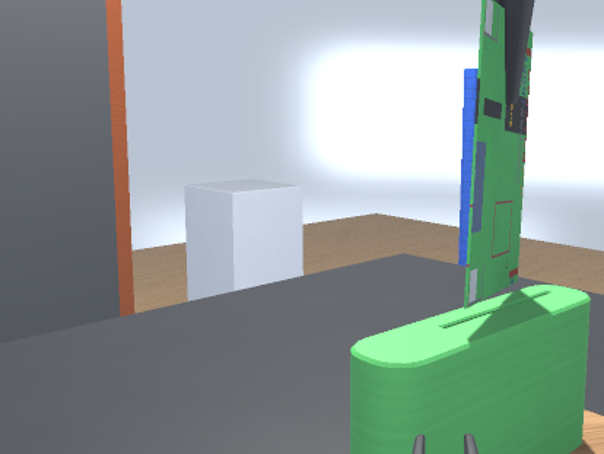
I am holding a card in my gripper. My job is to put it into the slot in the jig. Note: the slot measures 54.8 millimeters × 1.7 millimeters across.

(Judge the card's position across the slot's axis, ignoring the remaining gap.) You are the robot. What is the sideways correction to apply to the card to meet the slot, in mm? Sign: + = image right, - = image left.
+2.4 mm
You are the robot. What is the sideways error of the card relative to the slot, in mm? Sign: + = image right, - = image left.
-2.4 mm
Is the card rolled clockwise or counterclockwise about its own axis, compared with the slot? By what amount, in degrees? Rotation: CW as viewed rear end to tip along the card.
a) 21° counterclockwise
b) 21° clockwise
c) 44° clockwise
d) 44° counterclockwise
a
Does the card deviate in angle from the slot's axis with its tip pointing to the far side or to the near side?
near side
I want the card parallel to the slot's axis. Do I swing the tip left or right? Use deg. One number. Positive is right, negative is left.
+1
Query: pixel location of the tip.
[493, 293]
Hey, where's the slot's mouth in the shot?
[500, 307]
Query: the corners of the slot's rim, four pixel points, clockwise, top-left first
[441, 325], [546, 291], [550, 292], [446, 327]
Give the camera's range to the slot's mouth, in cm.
22.0 cm
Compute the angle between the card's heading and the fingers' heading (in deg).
8°
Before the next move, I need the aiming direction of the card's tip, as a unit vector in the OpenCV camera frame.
[-0.06, 1.00, 0.06]
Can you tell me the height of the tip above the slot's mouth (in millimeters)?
4.5 mm
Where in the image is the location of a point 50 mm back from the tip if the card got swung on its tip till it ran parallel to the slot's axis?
[499, 133]
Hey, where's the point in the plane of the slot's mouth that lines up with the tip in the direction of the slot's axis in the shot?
[493, 307]
